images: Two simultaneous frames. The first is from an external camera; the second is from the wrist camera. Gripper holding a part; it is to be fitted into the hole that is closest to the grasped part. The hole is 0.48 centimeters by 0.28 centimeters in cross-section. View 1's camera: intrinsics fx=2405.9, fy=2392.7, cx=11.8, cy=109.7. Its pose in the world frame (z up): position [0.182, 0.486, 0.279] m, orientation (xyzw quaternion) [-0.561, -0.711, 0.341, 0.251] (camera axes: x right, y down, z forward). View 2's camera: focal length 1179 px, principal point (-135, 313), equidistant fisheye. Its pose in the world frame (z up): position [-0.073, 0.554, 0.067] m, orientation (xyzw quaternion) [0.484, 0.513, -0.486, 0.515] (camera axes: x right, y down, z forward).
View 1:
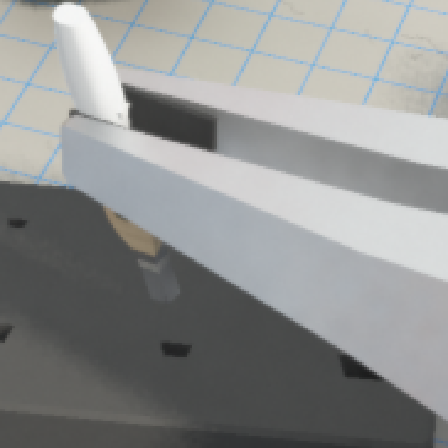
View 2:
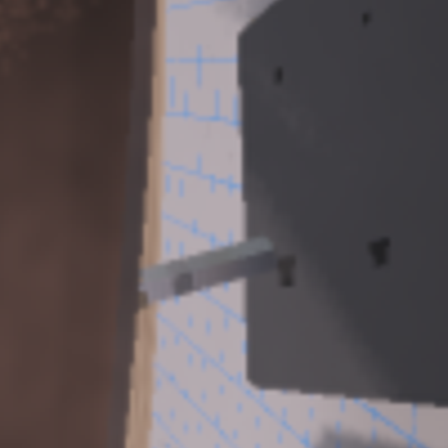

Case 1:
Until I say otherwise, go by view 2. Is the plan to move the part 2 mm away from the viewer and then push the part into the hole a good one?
No. That move goes the wrong way. Swing the part's rear end 15 degrees toward the top of the picture and 8 degrees toward the viewer, pivoting on its tip. Roll it 22 degrees anticlockwise, as seen from its rear end. Shift the part 2 mm toward the viewer. Then slide it straight in.
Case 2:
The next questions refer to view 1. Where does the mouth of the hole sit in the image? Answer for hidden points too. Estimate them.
(175, 349)
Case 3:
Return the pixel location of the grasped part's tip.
(163, 295)
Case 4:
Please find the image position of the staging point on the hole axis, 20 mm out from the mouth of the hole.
(178, 254)
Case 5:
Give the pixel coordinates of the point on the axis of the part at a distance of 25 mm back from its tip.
(133, 202)
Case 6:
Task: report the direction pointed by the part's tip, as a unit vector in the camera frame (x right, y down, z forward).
[0.22, 0.59, 0.78]
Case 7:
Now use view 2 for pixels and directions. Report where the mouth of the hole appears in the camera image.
(379, 253)
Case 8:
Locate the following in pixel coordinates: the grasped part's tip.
(272, 253)
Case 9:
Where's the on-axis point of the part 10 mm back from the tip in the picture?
(179, 278)
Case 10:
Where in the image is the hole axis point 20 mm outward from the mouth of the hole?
(197, 251)
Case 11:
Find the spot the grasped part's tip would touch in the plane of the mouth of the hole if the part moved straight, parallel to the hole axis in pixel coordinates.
(371, 254)
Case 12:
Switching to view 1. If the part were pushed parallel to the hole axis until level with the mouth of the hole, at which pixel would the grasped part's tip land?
(162, 348)
